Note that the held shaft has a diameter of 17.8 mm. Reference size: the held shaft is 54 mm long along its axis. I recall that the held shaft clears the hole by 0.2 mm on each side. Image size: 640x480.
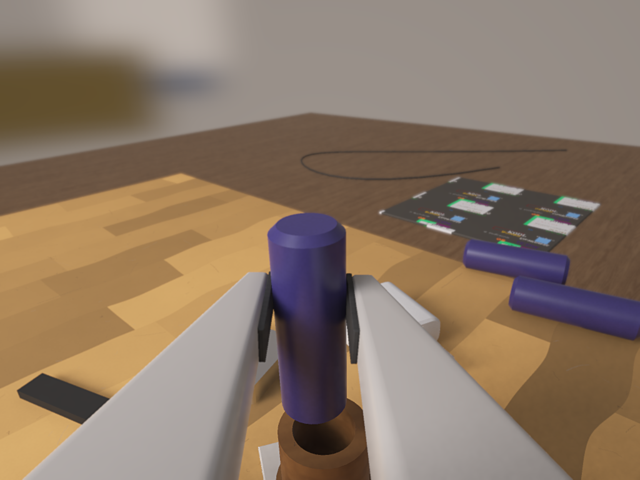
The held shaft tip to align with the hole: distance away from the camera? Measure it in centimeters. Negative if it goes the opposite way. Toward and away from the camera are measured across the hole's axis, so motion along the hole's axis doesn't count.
0.02
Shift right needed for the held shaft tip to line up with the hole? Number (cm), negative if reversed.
0.24
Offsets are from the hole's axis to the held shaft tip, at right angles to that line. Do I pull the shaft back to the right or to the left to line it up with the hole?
right
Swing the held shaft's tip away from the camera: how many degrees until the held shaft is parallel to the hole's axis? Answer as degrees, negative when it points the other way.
0
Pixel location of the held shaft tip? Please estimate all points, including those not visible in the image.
(314, 403)
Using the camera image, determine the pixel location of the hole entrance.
(323, 427)
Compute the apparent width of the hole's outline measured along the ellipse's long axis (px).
63 px
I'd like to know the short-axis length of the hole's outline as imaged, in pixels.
51 px
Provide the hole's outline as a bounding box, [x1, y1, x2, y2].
[292, 403, 355, 455]
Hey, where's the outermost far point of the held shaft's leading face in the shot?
(314, 385)
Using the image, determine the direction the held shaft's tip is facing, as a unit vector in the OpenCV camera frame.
[0.03, 0.91, 0.41]
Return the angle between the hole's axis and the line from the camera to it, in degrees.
42°
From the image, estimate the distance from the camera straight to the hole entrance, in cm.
13.3 cm
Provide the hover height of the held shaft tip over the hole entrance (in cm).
0.94 cm
